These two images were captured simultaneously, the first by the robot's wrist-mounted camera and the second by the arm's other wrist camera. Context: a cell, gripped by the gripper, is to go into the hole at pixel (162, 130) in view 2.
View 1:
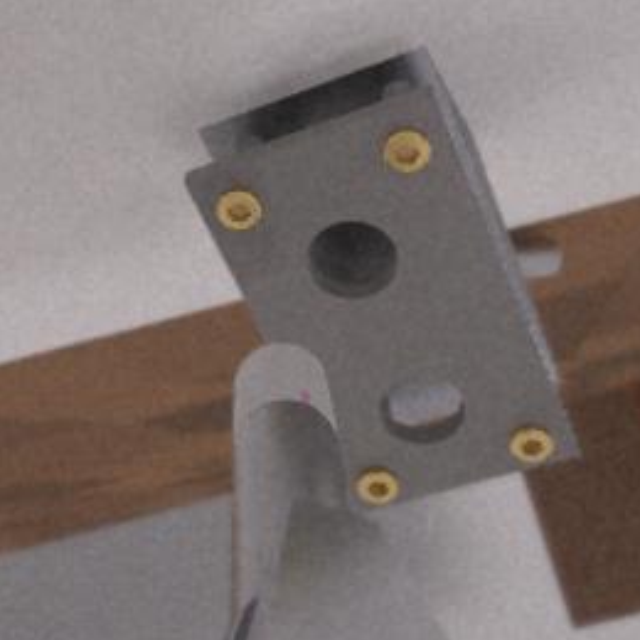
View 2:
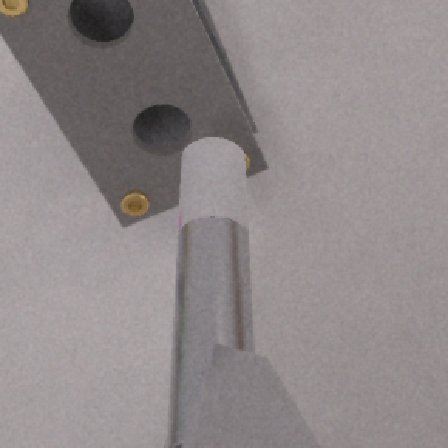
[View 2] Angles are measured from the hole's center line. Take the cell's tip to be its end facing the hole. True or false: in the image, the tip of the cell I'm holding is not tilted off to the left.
True
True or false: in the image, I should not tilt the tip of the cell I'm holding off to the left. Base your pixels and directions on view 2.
False
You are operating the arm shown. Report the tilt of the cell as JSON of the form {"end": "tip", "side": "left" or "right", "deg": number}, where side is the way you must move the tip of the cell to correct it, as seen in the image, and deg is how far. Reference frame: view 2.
{"end": "tip", "side": "left", "deg": 7}
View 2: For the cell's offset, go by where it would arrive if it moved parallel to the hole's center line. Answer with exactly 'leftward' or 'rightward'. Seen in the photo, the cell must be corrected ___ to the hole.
leftward
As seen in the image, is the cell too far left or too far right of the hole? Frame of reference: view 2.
Too far right
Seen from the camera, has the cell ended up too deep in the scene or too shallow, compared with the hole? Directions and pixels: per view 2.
Too shallow
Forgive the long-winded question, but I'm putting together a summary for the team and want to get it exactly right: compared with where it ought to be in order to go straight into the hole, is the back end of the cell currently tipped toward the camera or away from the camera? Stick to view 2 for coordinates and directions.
Away
